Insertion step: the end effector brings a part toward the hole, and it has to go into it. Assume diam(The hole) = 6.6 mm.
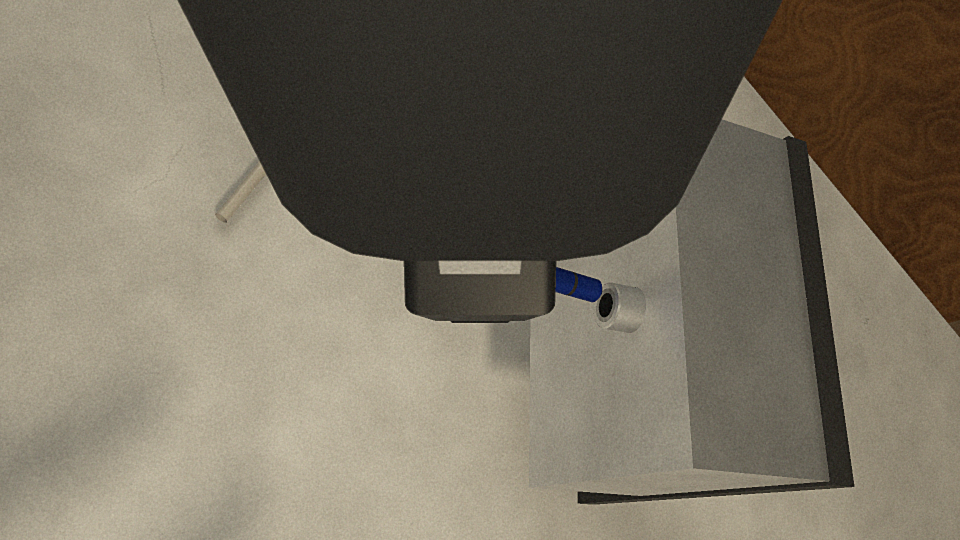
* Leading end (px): (597,291)
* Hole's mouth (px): (605,305)
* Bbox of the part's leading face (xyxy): [591, 283, 602, 299]
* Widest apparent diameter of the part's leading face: 17 px
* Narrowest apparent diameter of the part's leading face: 10 px
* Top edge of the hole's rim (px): (608,292)
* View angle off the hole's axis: 57°
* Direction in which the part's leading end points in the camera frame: [0.85, 0.24, 0.47]
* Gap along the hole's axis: 2.6 mm
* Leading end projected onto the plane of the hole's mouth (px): (605,293)
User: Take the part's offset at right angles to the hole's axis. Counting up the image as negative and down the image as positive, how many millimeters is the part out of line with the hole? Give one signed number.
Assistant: -3.1 mm
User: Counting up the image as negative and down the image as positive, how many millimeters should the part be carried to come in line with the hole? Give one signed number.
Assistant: +3.1 mm
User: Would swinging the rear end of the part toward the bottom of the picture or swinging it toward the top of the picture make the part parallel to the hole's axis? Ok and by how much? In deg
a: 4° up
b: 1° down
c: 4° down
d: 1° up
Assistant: c
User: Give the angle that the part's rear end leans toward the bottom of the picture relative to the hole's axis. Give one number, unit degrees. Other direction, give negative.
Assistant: -4
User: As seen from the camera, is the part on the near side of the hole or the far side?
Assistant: far
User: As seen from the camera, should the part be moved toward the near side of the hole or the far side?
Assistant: near
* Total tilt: 7°
